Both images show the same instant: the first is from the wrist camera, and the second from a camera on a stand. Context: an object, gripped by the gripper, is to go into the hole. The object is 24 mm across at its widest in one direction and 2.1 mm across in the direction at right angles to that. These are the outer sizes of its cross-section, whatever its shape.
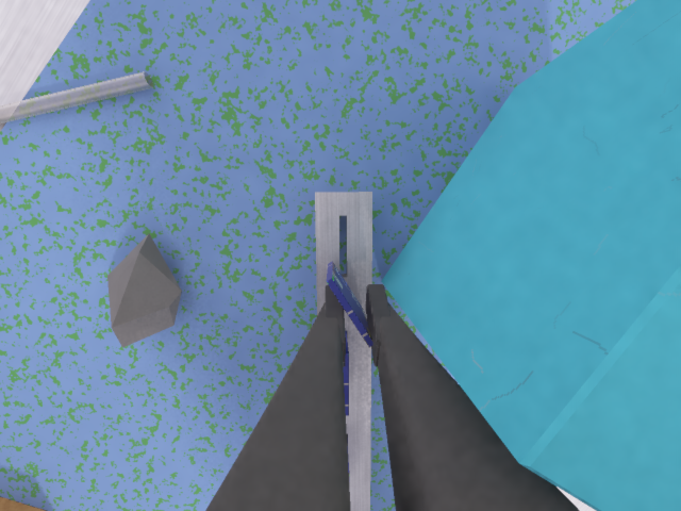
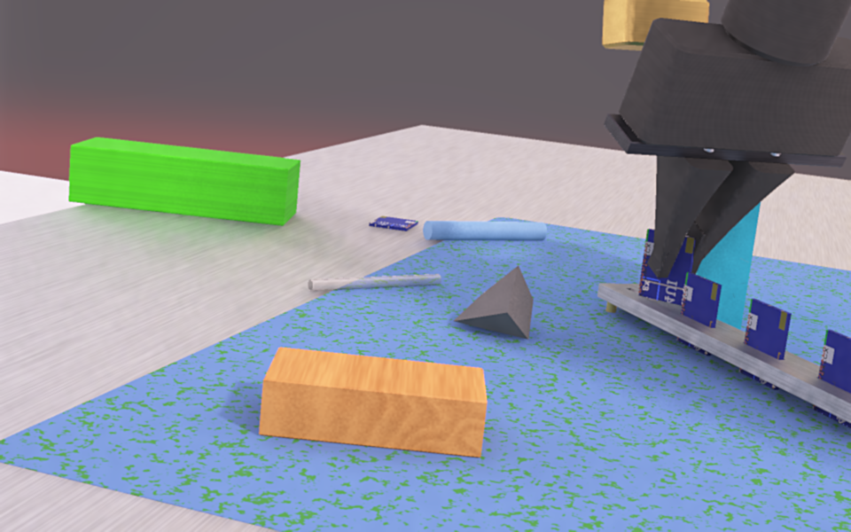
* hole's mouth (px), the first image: (343, 246)
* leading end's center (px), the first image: (346, 286)
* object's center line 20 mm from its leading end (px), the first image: (348, 301)
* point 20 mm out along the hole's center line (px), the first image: (345, 252)
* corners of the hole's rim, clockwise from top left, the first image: (339, 215), (346, 215), (347, 277), (339, 277)
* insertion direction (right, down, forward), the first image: [-0.03, -0.13, 0.99]
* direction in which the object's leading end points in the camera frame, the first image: [-0.03, -0.13, 0.99]
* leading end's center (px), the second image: (661, 300)
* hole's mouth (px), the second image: (641, 294)
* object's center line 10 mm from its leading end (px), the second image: (664, 279)
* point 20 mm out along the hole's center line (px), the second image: (647, 253)
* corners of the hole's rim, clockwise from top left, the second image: (625, 287), (630, 288), (658, 300), (652, 300)
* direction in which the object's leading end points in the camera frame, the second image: [-0.10, 0.97, 0.20]
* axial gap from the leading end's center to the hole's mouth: 1 mm
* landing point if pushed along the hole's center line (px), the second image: (661, 302)
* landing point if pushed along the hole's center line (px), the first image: (345, 286)
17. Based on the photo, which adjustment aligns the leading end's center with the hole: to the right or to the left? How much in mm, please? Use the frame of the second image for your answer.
left, 10 mm
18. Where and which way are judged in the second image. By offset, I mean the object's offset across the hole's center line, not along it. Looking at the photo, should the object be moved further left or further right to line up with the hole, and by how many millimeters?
Further left, 10 mm
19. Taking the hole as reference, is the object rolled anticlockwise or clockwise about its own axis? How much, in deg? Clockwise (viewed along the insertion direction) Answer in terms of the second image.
anticlockwise, 32°
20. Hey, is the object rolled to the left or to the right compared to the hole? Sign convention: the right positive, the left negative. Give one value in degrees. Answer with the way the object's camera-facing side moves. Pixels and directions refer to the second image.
32
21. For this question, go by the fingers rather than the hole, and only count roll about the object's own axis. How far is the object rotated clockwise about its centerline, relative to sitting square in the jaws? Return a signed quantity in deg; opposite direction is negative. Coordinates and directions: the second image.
-32
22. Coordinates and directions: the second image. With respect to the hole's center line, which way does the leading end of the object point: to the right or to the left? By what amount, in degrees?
0°
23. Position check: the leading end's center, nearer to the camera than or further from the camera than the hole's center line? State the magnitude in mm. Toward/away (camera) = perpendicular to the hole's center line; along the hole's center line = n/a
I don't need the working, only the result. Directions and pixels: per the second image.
nearer, 13 mm
